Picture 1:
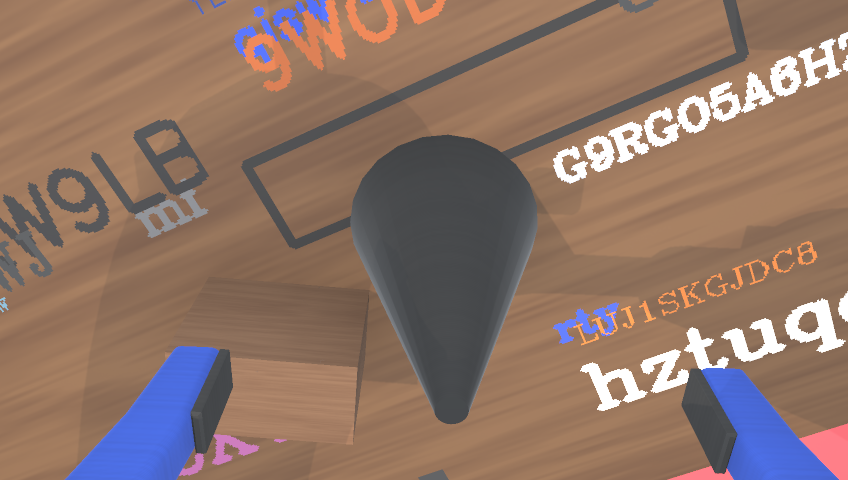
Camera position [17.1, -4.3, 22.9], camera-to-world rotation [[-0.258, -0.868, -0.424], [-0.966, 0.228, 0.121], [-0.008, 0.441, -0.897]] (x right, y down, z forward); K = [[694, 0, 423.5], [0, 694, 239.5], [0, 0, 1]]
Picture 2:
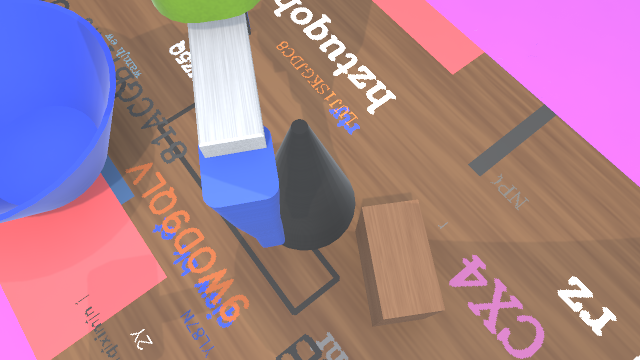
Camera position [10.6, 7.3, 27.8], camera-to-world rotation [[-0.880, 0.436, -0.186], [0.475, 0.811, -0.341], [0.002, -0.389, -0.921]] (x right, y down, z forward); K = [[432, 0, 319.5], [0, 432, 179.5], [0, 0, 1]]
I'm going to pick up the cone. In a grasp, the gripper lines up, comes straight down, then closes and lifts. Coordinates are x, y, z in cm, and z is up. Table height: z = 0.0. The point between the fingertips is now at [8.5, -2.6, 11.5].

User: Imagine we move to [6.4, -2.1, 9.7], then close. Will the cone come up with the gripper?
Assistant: Yes.
